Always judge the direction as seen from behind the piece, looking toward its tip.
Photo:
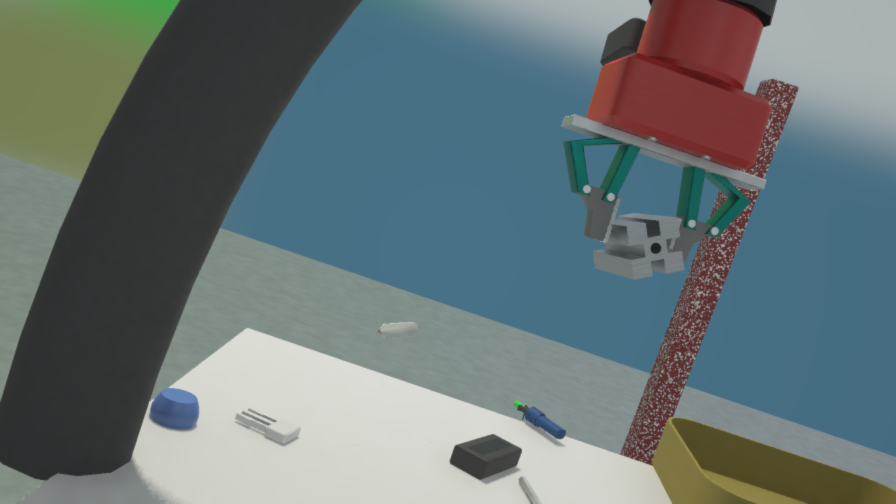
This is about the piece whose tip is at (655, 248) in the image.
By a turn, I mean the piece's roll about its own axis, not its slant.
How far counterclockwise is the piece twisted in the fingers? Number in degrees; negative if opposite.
-27
